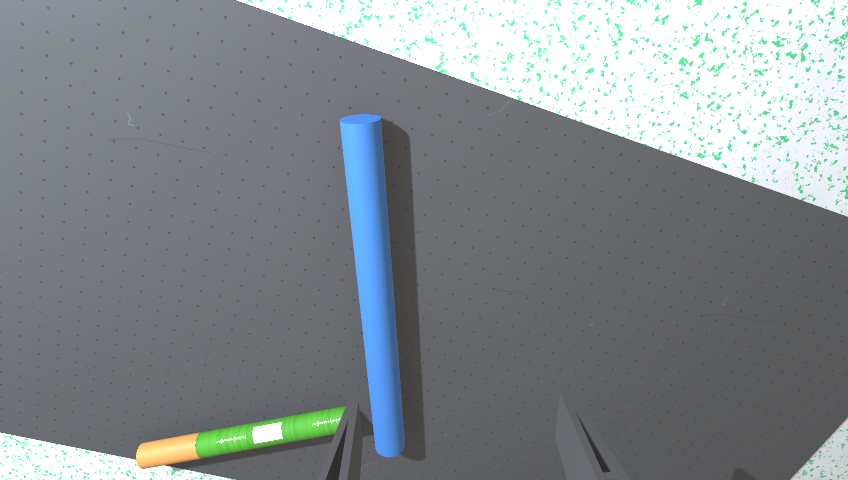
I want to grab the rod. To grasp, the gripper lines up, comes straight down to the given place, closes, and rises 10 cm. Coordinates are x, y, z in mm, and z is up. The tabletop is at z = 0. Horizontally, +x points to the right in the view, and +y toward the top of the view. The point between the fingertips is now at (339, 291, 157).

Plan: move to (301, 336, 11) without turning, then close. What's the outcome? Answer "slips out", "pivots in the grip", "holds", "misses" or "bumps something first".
holds

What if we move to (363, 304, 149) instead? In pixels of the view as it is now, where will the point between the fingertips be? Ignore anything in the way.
(548, 357)

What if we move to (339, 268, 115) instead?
(446, 375)

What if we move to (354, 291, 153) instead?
(516, 406)

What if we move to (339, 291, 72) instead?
(440, 260)
